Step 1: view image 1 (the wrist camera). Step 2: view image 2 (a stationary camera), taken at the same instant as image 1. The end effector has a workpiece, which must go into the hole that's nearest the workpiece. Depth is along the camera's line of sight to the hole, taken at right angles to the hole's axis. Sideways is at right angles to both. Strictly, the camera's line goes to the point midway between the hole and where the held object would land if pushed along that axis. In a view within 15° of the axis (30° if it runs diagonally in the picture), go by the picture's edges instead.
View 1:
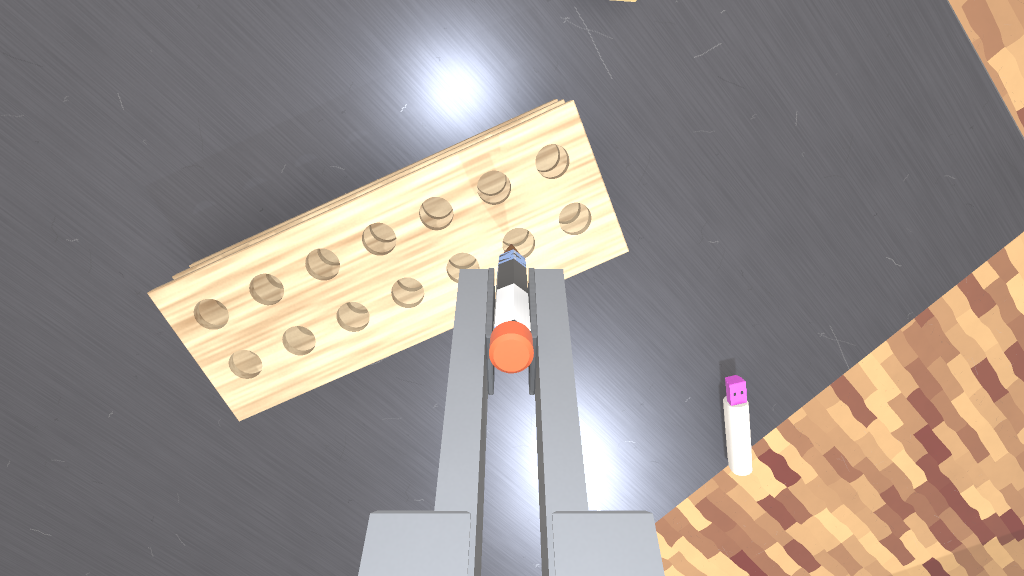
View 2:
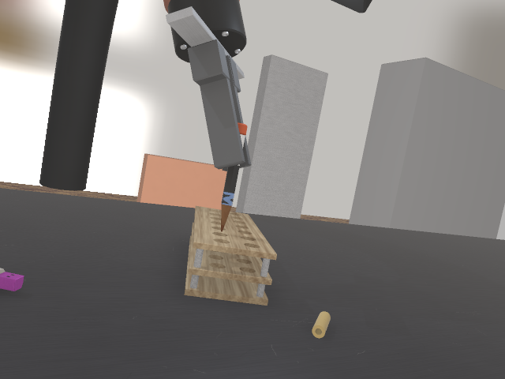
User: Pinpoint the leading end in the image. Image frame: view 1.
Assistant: x=511, y=245
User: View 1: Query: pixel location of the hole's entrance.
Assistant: x=518, y=243
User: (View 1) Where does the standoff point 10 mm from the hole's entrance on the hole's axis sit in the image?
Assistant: x=521, y=251
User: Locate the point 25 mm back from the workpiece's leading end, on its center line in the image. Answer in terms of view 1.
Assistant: x=511, y=267
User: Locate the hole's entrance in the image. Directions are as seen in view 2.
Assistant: x=220, y=234
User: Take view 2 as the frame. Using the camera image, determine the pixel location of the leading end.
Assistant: x=221, y=231
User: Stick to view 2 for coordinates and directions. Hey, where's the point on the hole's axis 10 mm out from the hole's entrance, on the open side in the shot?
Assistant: x=222, y=221
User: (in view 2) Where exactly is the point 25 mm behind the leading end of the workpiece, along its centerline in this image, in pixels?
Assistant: x=227, y=200
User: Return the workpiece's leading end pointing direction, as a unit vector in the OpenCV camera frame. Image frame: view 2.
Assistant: [-0.18, 0.98, -0.01]
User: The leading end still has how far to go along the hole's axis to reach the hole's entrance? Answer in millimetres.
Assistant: 1.6 mm
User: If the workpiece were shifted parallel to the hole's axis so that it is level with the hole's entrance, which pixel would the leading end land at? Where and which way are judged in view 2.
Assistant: x=221, y=233
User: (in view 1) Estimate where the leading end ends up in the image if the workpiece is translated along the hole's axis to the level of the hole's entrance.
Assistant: x=511, y=244
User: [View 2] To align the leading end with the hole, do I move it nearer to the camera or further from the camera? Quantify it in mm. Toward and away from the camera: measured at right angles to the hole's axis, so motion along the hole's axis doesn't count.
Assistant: 2.7 mm nearer
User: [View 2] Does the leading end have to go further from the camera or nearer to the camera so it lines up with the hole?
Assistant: nearer
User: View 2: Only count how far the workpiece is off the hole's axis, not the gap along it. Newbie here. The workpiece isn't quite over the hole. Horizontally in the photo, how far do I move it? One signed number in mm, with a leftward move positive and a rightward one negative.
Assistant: +0.9 mm
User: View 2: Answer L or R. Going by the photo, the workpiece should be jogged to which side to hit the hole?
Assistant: L
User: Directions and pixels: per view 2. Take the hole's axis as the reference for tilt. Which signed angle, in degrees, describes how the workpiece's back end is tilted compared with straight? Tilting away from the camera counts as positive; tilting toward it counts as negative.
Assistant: +6°
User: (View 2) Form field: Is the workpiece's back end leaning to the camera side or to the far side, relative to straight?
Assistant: The back end leans 6° to the far side.
